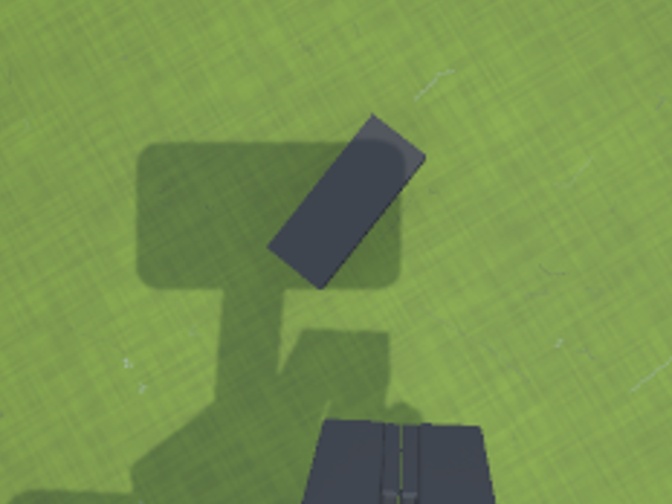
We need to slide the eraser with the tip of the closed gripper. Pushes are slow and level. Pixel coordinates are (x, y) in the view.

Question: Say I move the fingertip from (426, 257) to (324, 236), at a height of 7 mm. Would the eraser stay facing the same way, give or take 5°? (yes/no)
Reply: no
